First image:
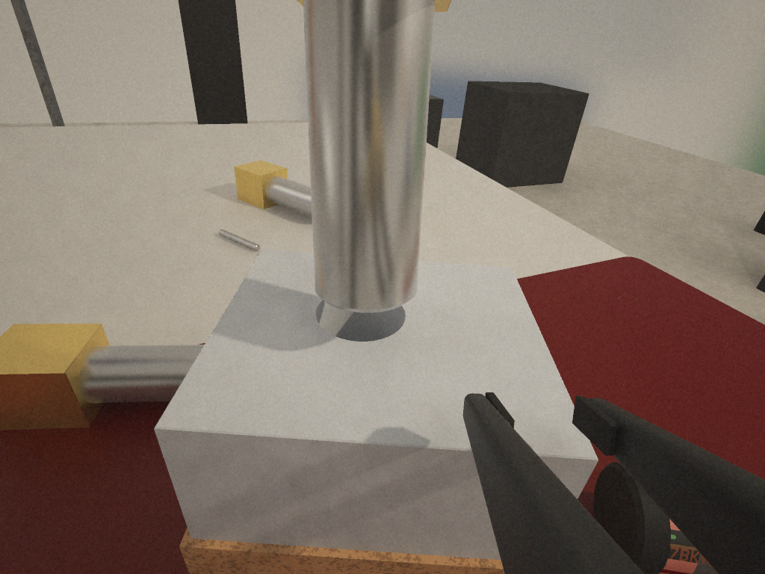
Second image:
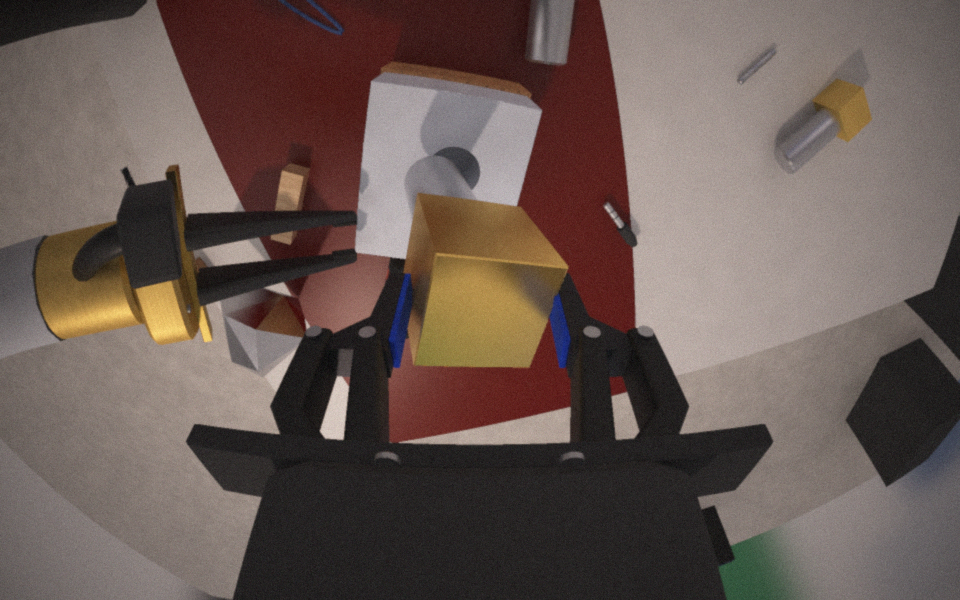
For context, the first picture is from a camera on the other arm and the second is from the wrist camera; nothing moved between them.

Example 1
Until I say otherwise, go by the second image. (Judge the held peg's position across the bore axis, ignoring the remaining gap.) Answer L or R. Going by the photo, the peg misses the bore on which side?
L
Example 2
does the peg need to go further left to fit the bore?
no
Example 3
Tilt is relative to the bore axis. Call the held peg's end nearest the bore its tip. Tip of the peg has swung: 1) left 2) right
1
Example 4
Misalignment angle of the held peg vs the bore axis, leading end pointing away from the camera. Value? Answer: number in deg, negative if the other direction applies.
1
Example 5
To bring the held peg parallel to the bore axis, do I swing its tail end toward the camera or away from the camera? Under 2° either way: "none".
none
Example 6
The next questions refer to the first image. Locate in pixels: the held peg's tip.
(366, 293)
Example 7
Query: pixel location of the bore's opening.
(360, 312)
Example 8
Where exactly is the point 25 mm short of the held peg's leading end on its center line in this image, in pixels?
(367, 211)
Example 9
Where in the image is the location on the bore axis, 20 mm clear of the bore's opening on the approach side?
(363, 261)
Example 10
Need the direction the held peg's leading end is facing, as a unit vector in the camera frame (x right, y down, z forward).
[-0.02, 0.92, 0.39]
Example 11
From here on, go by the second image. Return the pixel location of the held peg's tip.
(432, 181)
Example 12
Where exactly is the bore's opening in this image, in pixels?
(453, 172)
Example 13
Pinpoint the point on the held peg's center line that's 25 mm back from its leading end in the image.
(439, 198)
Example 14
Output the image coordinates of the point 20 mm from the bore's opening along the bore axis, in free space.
(453, 184)
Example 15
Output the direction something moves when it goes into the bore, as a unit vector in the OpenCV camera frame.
[-0.06, -0.59, 0.80]
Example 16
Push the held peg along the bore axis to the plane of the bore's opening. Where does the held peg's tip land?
(433, 172)
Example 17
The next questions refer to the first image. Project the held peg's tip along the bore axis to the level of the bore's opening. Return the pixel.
(364, 333)
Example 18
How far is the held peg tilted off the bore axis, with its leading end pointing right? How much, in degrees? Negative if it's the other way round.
2
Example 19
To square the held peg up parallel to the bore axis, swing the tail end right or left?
right
